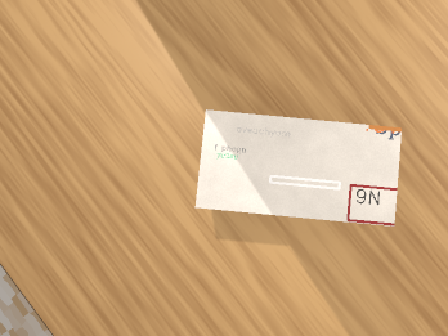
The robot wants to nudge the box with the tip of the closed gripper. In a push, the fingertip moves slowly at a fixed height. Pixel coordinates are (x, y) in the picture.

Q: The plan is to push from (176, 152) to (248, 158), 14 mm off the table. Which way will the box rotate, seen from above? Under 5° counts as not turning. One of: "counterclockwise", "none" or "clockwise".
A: none
